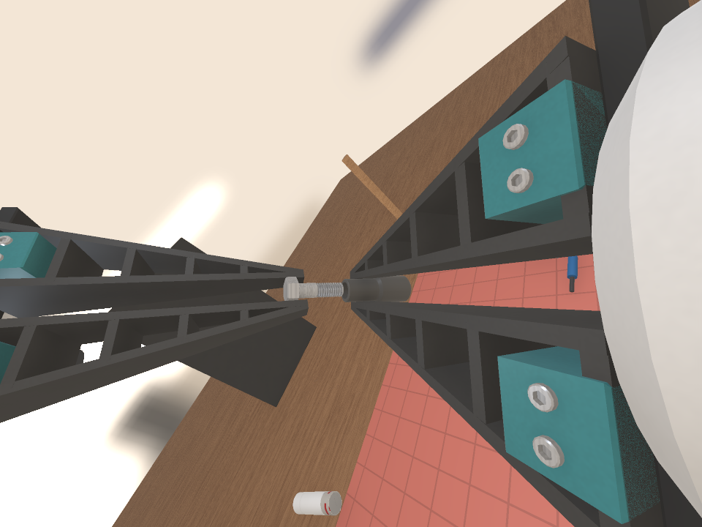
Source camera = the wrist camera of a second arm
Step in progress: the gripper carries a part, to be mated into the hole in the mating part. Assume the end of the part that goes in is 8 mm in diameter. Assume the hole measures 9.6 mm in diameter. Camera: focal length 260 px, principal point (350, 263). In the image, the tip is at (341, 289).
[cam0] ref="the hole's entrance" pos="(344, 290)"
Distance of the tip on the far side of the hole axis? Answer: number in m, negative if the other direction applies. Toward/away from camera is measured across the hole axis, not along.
0.0003
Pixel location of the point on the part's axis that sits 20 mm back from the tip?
(305, 290)
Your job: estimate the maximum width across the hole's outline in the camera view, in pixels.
17
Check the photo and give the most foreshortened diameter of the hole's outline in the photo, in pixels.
7
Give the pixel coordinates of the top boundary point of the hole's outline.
(344, 281)
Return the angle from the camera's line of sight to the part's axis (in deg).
68
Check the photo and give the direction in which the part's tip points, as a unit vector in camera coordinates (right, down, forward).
[0.91, 0.02, 0.41]
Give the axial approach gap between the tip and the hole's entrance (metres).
0.0020
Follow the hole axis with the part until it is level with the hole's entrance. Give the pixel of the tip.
(344, 289)
